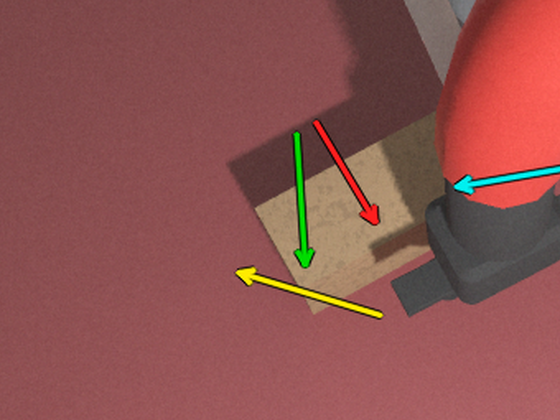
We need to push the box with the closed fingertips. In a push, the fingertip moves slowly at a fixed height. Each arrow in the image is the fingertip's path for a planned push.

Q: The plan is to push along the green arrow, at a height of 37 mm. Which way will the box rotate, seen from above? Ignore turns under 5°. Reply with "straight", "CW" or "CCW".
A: CCW
